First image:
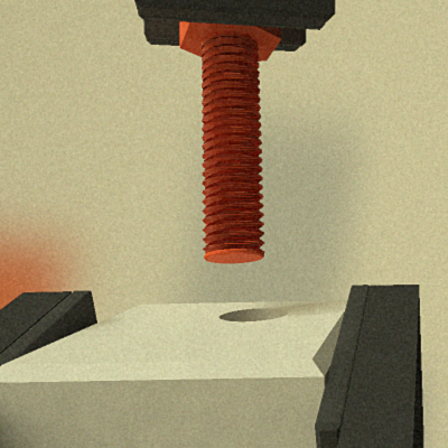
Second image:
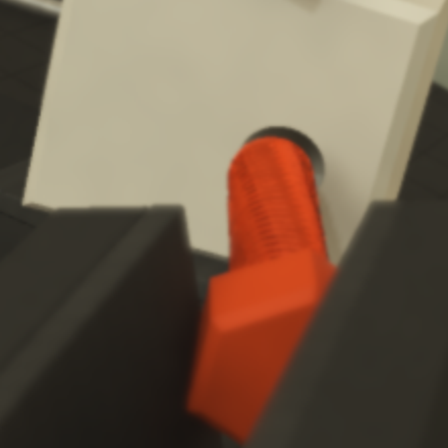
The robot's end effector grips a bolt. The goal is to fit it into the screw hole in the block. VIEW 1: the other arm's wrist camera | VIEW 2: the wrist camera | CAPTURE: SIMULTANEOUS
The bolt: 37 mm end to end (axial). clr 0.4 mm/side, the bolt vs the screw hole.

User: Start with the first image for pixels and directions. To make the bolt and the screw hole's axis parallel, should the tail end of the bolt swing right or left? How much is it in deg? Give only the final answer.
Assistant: left, 1°
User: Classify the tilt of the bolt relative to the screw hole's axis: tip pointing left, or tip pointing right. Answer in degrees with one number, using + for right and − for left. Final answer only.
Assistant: -1
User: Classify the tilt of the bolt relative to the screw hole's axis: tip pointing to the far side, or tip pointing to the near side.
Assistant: near side
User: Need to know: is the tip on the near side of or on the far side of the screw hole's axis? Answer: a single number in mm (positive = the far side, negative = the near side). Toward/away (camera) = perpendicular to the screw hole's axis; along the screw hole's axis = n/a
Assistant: 0.9
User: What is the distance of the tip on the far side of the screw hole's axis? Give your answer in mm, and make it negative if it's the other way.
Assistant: 0.9
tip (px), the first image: (234, 258)
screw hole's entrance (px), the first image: (254, 314)
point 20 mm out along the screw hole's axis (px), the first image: (248, 161)
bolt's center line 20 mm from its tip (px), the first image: (231, 115)
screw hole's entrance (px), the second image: (281, 166)
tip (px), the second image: (270, 173)
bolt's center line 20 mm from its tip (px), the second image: (280, 268)
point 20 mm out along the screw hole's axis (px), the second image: (224, 251)
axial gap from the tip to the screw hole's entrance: 7.4 mm
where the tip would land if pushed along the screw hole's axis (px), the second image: (289, 146)
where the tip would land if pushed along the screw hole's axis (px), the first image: (236, 314)
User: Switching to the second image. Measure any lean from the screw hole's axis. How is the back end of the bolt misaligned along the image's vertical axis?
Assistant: Tilted down
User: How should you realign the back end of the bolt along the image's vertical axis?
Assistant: Tilt it up
